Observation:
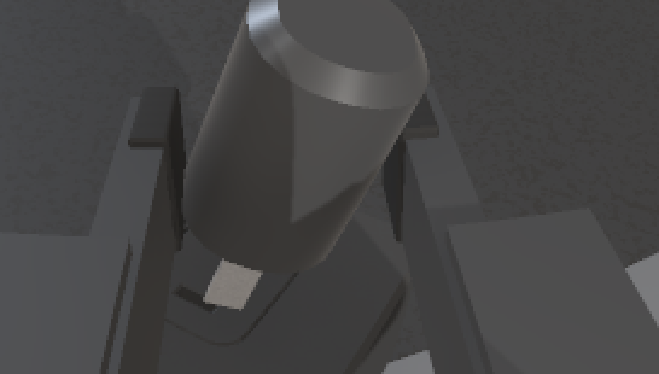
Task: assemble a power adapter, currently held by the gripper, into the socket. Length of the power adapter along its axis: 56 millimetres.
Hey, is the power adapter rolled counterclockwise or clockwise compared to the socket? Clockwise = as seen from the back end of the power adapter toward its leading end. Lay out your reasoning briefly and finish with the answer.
Across its leading end, its midline runs from (206, 269) to (242, 277)
Matched to the socket, that would run from (209, 263) to (240, 284)
So it's rolled about 29° counterclockwise
Answer: Counterclockwise

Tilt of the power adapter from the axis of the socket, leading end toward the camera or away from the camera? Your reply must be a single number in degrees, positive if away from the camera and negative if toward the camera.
+7

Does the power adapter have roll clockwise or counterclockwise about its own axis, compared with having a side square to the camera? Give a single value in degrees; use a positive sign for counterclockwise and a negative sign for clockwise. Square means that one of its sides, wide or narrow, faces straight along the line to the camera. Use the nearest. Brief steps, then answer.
Across its leading end, its midline runs from (206, 269) to (242, 277)
Square to the camera, that would run from (207, 265) to (241, 281)
So it's rolled about 17° counterclockwise
Answer: +17

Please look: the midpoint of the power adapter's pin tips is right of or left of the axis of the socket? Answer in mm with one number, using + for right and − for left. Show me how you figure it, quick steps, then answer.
Leading end at (224, 274), socket at (217, 276)
Gap along the axis ≈ 1.6 mm
Pushed straight in, it lands at (224, 280)
Its miss has a component of 7.4 px right
Scale that way ≈ 5.92 px/mm
Offset = 7.4 / 5.92 = 1.2 mm
Answer: +1.2

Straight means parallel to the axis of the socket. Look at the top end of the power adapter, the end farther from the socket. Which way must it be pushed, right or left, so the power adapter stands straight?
Left

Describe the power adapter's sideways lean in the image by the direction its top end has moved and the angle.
Right, 13°

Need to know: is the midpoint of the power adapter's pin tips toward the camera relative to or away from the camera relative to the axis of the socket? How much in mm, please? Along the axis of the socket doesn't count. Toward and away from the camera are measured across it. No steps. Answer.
0.7 mm toward
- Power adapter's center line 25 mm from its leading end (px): (270, 181)
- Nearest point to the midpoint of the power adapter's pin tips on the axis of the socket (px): (217, 270)
